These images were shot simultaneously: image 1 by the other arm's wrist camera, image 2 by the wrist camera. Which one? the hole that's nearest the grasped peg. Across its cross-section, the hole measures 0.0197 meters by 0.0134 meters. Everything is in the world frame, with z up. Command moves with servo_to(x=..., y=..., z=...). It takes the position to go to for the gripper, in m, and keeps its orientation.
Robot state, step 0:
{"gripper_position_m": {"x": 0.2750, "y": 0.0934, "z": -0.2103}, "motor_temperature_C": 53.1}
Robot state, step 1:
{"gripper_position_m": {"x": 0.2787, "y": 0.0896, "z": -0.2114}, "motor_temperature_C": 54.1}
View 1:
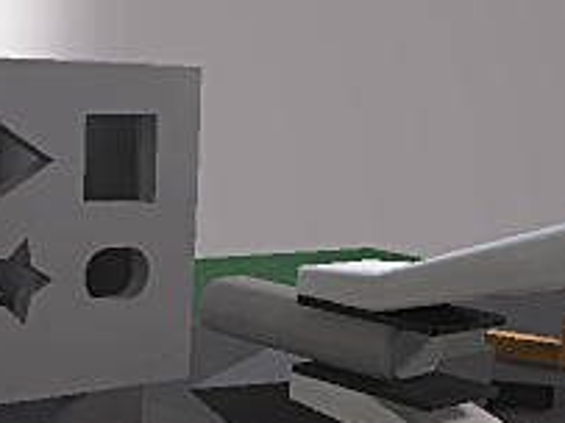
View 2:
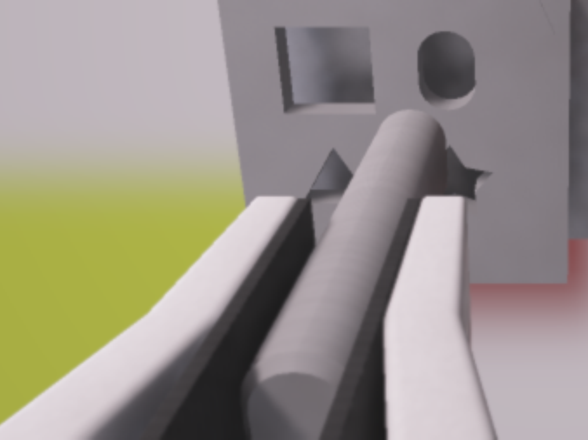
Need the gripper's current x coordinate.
0.2787
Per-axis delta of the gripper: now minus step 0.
{"x": 0.0037, "y": -0.0038, "z": -0.0011}
